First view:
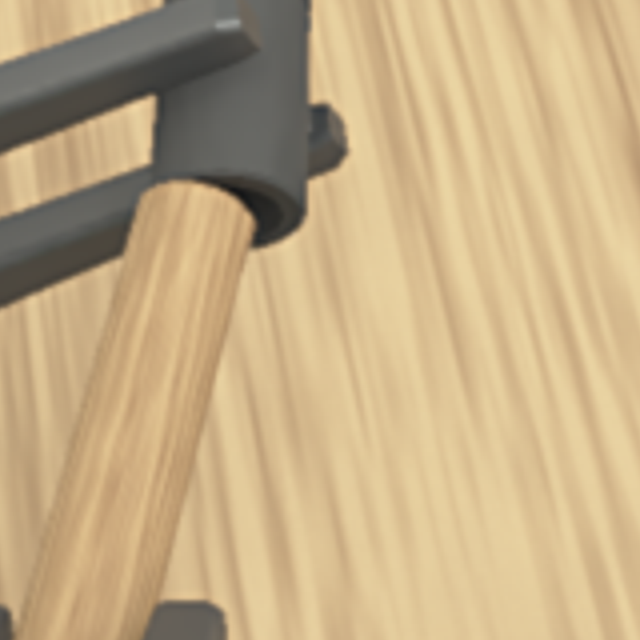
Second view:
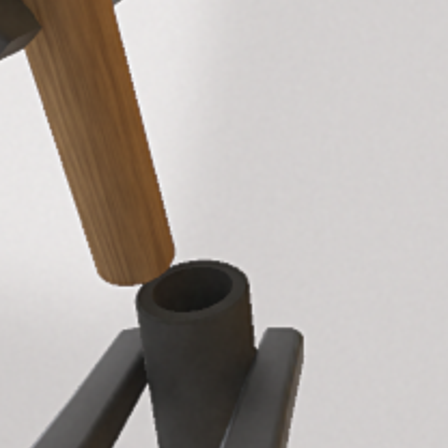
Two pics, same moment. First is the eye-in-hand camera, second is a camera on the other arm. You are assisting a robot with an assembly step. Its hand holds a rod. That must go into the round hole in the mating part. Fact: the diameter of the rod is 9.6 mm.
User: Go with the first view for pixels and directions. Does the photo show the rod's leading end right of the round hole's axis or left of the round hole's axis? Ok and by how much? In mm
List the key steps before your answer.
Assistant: Leading end at (199, 205), round hole at (227, 215)
Gap along the axis ≈ 3.0 mm
Pushed straight in, it lands at (201, 174)
Its miss has a component of 27.9 px left
Scale that way ≈ 11.82 px/mm
Offset = 27.9 / 11.82 = 2.4 mm
Answer: 2.4 mm left

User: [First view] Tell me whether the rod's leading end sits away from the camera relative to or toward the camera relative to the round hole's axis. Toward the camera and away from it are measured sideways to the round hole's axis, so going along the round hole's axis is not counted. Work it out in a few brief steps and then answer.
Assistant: The first view: leading end at (199, 205), round hole at (227, 215)
The second view: leading end at (137, 263), round hole at (192, 288)
Let g be the gap along the axis, d the offset away from the first view's camera, and s the offset to the right in the first view
s ≈ -2.4 mm
In the first view it looks -0.7 mm out along the axis: 0.86 g + 0.51 d = -0.7
In the second view it looks 4.3 mm out along the axis: 0.84 g - 0.4 d + 0.37 s = 4.3
Solving: g = 3.1 mm, d = -6.5 mm
Answer: toward

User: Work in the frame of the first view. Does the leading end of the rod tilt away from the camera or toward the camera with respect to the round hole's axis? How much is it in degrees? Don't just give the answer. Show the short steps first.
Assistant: If it were straight, the rod would be seen about 59° from end-on
It's seen about 65° from end-on
Its back end leans 65 - 59 = 6° away from the camera, so its leading end points toward the camera
Answer: 6 degrees toward

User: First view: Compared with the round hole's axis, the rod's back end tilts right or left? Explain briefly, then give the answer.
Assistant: Leading end at (199, 205)
30 mm back along its center line: (104, 556)
If it were straight, that would be at (179, 554)
The difference has a component of 75.7 px left
At about 13.66 px/mm, that's 75.7 / 13.66 = 5.5 mm
Its back end leans asin(5.5 / 30) = 11° that way, so its leading end points right
Answer: left
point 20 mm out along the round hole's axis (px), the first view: (216, 427)
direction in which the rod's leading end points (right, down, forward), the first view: [0.17, -0.86, 0.48]
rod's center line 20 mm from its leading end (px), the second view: (100, 135)
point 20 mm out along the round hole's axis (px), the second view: (173, 144)
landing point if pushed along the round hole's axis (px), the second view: (140, 283)

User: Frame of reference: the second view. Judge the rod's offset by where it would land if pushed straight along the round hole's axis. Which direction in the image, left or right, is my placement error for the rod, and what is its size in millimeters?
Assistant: Left, 6.0 mm

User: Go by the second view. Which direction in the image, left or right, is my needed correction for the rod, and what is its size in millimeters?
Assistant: Right, 6.0 mm

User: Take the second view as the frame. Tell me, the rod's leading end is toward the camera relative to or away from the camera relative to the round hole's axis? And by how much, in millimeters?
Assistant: 3.4 mm away
